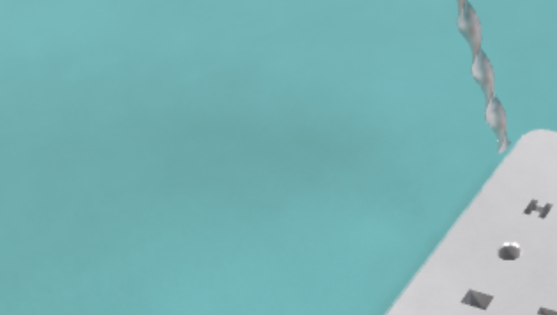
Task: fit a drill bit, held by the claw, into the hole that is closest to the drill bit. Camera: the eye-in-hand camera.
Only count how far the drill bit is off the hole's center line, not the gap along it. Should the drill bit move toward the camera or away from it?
away

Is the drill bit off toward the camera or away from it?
toward

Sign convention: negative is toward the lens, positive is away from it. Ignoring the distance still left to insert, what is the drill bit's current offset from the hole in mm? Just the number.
-4

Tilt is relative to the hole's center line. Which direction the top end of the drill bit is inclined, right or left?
It is inclined to the left.

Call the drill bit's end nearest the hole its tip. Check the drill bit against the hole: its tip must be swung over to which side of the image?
Left

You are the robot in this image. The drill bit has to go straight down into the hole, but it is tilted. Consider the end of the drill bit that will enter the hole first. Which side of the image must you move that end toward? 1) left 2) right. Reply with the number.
1
